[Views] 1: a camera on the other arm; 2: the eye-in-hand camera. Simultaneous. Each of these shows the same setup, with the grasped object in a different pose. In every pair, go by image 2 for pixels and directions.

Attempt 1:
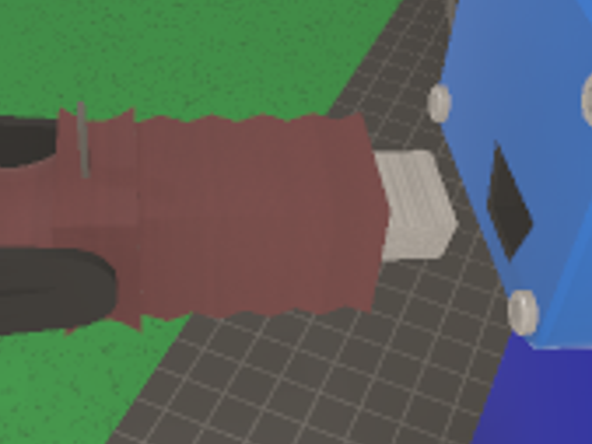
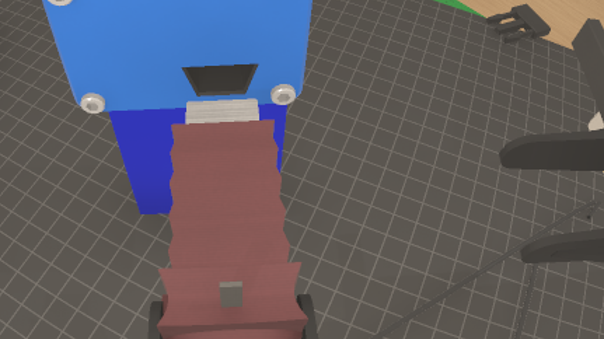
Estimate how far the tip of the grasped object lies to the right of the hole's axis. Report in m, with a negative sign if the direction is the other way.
0.000
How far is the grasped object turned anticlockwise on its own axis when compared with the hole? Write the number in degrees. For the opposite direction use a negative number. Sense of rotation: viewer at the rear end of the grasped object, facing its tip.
0
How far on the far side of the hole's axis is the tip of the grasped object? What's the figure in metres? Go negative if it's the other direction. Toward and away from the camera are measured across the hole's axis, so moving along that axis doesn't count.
0.000
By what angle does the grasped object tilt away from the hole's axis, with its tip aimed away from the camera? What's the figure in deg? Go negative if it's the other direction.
0
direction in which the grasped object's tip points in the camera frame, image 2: [-0.04, -0.74, 0.68]

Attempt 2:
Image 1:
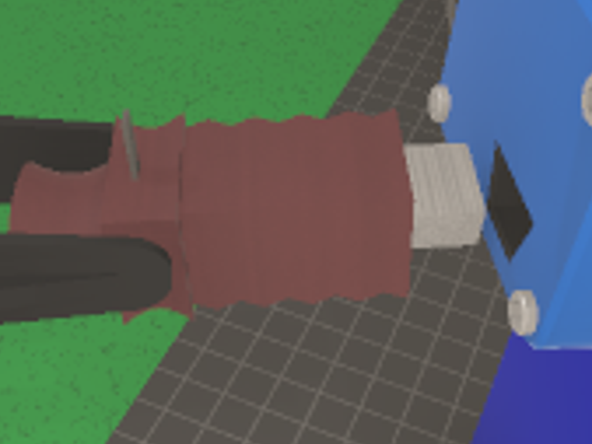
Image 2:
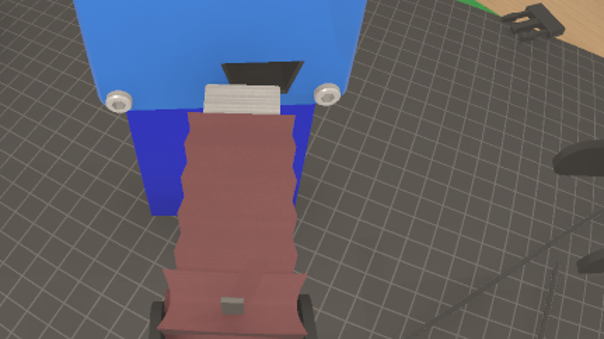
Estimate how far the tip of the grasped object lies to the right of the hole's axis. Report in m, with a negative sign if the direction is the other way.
-0.005
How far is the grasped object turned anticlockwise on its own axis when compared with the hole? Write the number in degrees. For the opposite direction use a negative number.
1
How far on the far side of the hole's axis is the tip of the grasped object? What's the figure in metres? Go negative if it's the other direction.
0.002
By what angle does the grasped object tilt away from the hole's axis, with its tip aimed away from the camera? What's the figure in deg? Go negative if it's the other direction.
-7
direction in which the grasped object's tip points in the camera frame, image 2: [0.05, -0.82, 0.57]

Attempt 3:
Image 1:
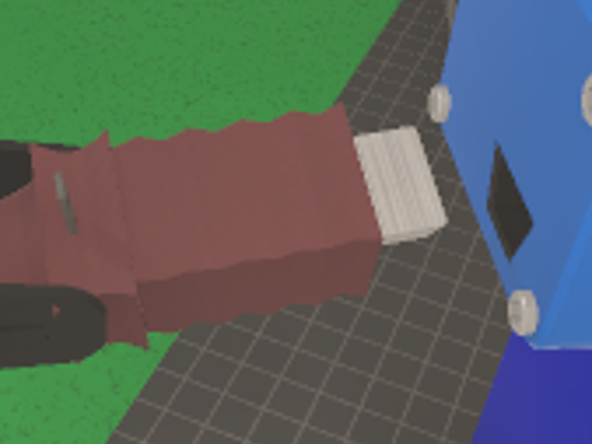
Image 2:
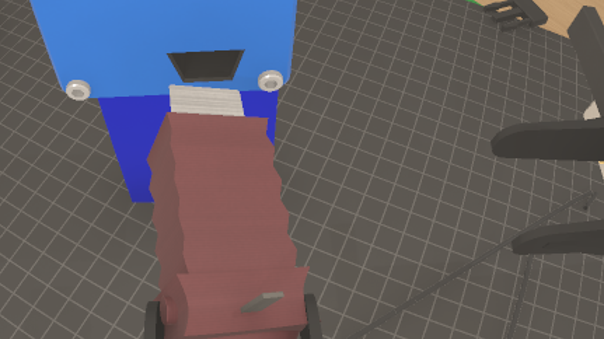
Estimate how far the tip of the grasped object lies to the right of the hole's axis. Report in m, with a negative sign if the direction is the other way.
-0.002
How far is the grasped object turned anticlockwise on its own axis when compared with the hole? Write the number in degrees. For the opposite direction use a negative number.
-20
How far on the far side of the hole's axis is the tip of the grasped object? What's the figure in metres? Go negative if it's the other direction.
-0.002
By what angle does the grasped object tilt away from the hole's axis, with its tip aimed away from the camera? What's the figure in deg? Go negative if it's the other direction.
-6
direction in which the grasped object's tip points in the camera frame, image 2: [-0.14, -0.81, 0.57]

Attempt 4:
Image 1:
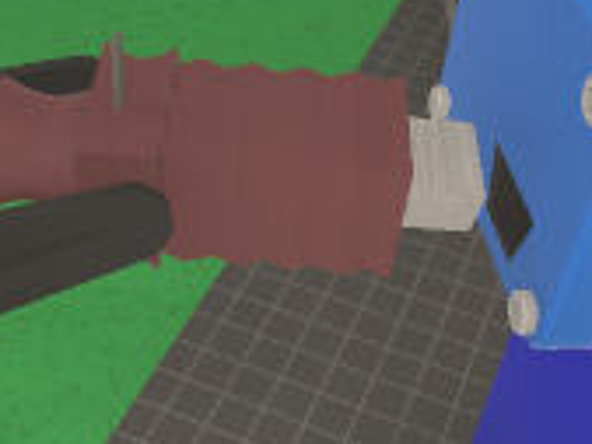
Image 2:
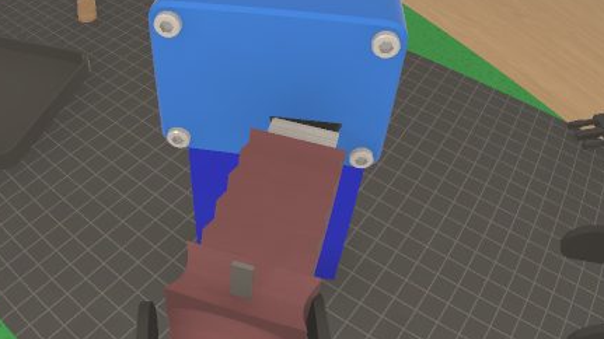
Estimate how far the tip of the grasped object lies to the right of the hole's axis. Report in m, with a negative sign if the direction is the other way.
0.000
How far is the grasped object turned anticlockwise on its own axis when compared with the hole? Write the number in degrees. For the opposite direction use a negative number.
-1
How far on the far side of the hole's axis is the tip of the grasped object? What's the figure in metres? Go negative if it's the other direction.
-0.005
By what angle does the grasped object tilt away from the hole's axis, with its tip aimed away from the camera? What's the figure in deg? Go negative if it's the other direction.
0
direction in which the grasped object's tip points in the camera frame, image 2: [0.33, -0.60, 0.73]

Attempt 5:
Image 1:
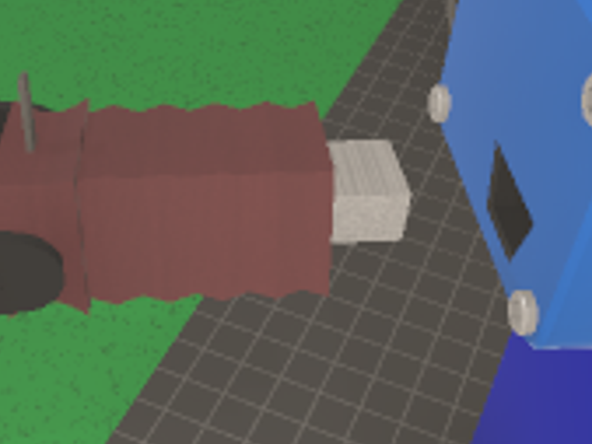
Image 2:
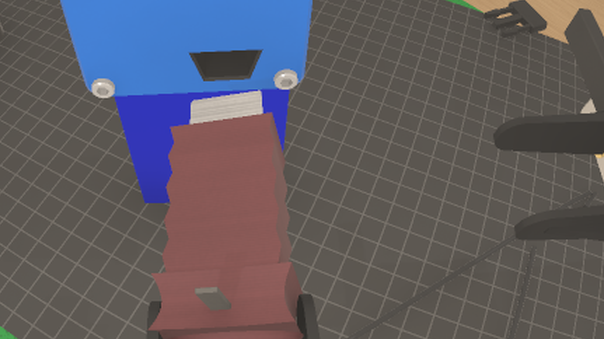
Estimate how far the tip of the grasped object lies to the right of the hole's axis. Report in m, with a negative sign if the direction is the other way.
0.000
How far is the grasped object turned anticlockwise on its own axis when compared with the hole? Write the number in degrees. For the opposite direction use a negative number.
12
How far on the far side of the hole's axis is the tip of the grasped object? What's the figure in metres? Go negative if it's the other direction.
-0.004
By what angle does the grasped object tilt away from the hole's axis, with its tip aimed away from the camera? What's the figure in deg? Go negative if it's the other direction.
-2
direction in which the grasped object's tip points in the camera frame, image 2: [0.00, -0.76, 0.64]
